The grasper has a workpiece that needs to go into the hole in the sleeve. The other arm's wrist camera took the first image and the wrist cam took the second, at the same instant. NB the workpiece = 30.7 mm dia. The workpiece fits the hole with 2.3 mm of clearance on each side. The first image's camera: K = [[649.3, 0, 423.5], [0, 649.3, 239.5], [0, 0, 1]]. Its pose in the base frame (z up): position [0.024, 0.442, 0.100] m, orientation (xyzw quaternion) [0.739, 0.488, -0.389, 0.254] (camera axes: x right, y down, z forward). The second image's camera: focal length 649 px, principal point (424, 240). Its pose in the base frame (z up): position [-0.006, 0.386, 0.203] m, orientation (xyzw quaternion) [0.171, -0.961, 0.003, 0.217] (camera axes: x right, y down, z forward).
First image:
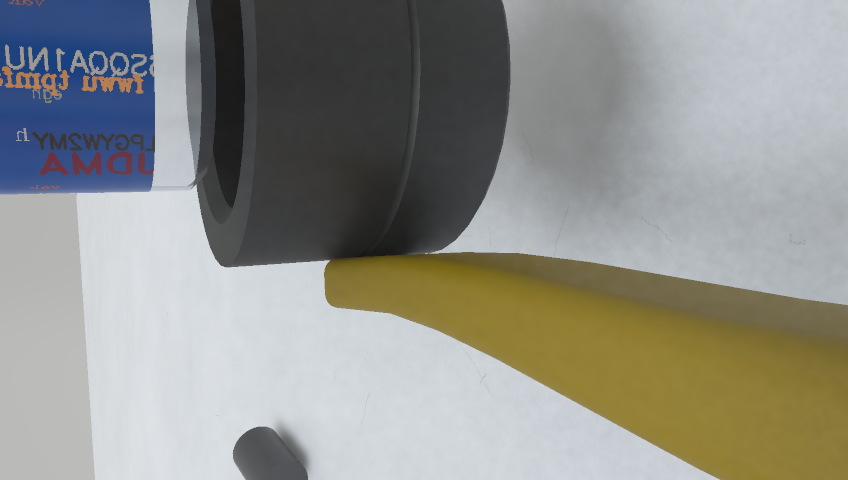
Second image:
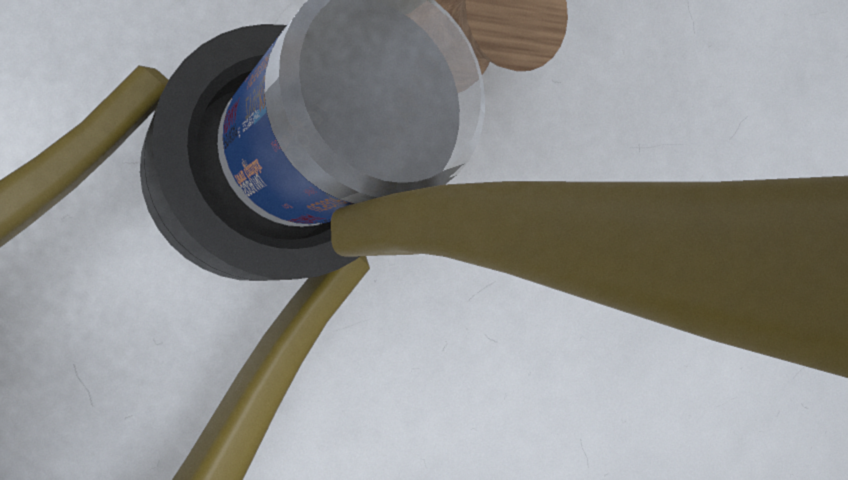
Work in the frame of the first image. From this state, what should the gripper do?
It's lined up and straight, so guide it straight in.
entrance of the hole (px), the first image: (214, 82)
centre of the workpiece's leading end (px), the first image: (198, 79)
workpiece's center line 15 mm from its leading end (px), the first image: (75, 72)
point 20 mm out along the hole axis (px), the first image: (48, 73)
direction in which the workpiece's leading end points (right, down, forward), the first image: [0.89, -0.05, 0.45]
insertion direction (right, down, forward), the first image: [0.89, -0.05, 0.45]
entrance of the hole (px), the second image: (290, 150)
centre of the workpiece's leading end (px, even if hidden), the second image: (296, 149)
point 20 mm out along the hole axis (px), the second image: (323, 129)
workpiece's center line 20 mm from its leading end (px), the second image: (329, 127)
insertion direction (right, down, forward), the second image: [-0.46, 0.07, 0.89]
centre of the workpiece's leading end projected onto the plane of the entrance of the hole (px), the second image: (293, 151)
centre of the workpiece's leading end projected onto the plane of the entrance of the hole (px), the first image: (213, 79)
